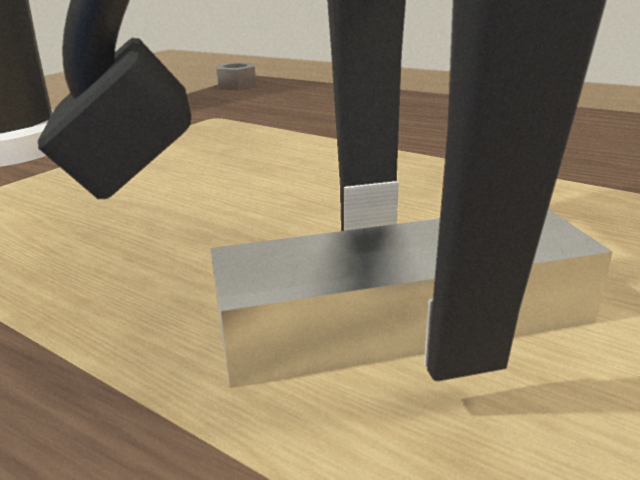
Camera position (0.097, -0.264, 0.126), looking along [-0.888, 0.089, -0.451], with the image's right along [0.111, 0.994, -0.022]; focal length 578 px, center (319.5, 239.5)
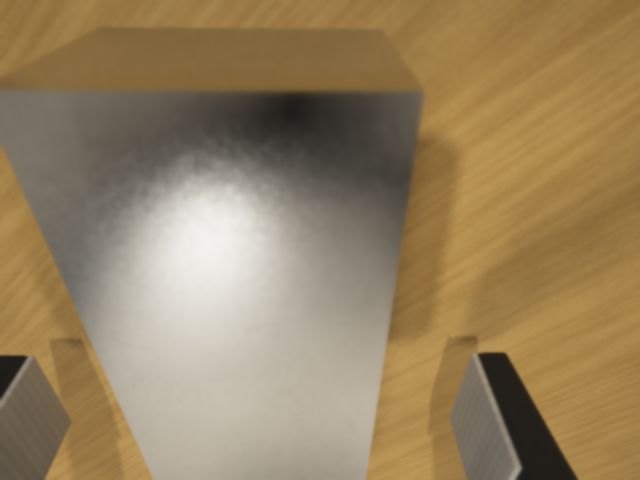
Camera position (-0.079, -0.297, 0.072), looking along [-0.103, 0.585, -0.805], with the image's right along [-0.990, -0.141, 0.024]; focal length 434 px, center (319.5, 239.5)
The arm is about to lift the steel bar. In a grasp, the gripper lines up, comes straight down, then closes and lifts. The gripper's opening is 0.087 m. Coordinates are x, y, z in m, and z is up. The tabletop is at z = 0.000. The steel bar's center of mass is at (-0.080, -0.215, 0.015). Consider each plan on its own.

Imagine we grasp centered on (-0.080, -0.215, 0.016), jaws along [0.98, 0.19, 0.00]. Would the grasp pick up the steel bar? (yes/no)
yes

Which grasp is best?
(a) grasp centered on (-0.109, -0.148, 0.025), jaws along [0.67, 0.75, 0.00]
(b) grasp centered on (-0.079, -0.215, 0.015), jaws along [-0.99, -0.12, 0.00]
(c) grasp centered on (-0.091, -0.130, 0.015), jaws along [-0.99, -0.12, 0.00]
(b)

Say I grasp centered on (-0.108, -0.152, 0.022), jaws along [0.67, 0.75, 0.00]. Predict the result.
It slips out as the fingers close.

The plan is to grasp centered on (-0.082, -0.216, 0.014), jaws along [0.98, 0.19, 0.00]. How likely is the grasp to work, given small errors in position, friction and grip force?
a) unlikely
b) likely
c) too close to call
b

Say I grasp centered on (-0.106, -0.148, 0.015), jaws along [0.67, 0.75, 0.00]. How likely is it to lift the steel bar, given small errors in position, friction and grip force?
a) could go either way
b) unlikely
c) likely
b

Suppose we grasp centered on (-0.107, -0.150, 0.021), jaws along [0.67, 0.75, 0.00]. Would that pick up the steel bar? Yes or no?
No

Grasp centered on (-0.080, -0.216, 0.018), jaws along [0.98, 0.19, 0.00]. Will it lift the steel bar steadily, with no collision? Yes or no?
Yes
